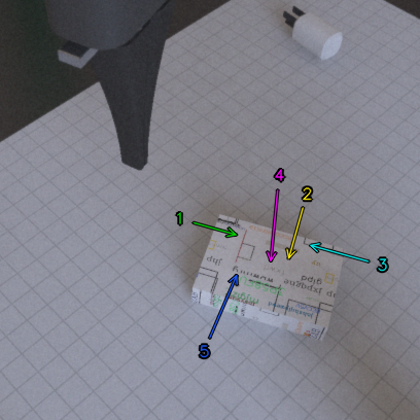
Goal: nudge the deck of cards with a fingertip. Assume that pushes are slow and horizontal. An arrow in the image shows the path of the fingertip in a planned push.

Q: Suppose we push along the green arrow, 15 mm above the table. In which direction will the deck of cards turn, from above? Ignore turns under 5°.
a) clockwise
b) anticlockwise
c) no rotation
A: a
